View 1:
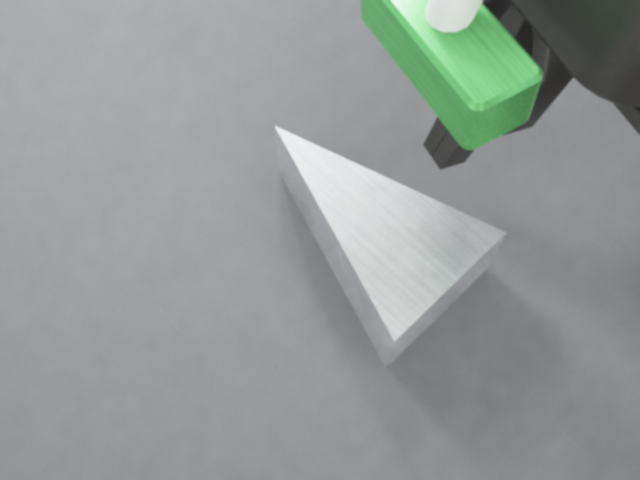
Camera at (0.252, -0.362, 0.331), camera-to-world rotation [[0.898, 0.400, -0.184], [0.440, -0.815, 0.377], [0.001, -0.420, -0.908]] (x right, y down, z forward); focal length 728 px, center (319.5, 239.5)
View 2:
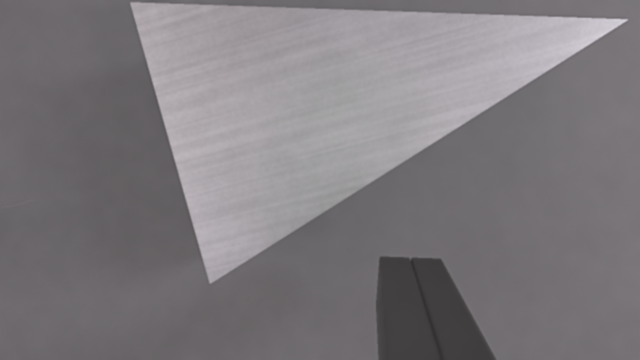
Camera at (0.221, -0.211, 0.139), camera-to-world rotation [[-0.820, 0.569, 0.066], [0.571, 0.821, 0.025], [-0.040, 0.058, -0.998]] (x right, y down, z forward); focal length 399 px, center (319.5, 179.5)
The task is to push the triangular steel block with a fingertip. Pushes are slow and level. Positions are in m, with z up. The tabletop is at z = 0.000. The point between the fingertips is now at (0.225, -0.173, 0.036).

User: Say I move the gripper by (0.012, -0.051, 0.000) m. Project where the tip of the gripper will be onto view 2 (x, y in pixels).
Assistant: (259, 148)

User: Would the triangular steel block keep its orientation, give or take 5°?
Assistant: No

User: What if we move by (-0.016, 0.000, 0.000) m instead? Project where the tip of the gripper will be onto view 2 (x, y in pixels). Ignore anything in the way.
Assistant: (460, 248)

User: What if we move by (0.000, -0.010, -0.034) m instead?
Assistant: (373, 228)
